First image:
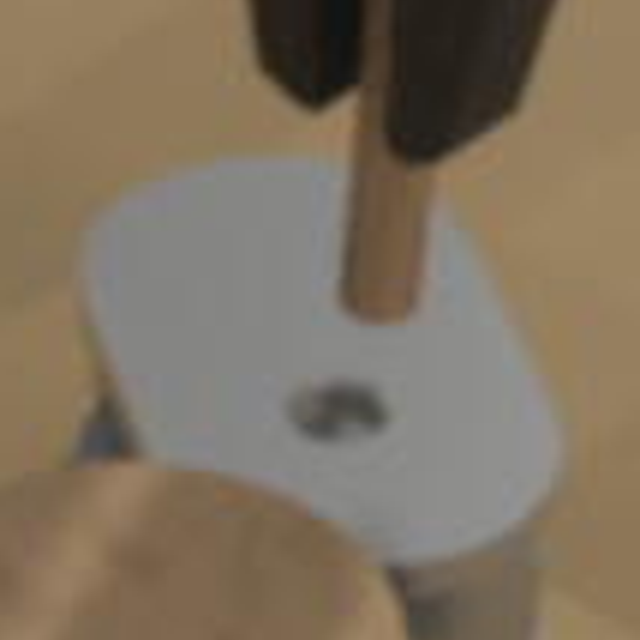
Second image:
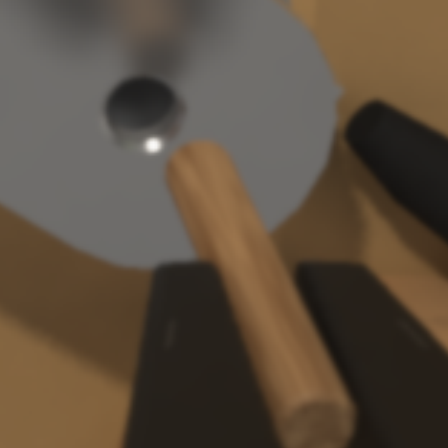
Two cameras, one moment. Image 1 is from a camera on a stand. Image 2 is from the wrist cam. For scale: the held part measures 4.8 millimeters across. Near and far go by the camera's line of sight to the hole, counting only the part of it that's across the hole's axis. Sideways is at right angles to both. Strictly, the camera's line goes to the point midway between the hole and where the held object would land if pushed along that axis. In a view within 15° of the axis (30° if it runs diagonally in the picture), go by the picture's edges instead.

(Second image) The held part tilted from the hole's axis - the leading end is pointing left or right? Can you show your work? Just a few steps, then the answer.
Leading end at (197,168)
30 mm back along its center line: (306,406)
If it were straight, that would be at (283,404)
The difference has a component of 21.3 px right
At about 17.58 px/mm, that's 21.3 / 17.58 = 1.2 mm
Its back end leans asin(1.2 / 30) = 2° that way, so its leading end points left
Final answer: left
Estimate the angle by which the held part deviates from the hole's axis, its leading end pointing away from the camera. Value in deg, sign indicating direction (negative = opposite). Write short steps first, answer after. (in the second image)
If it were straight, the held part would be seen about 29° from end-on
It's seen about 30° from end-on
Its back end leans 30 - 29 = 1° away from the camera, so its leading end points towards the camera
Final answer: -1
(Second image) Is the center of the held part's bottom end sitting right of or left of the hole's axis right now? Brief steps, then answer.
Leading end at (197,168), hole at (142,112)
Gap along the axis ≈ 9.2 mm
Pushed straight in, it lands at (177,112)
Its miss has a component of 32.6 px right
Scale that way ≈ 13.52 px/mm
Offset = 32.6 / 13.52 = 2.4 mm
Final answer: right
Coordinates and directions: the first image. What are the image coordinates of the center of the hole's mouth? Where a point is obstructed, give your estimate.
(336,409)
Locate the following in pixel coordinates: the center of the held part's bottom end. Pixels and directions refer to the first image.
(377,304)
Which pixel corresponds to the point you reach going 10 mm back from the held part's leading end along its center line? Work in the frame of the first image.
(392,170)
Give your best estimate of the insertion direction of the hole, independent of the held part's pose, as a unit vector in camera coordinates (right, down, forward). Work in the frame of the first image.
[0.02, 0.79, 0.61]
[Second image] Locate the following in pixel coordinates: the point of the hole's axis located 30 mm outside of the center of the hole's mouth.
(211,321)
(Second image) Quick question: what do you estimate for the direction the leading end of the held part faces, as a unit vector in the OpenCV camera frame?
[-0.05, -0.43, 0.90]
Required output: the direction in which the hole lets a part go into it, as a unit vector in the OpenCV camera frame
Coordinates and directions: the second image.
[0.00, -0.43, 0.90]
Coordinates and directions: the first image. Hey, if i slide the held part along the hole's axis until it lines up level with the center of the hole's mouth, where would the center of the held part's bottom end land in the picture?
(369,427)
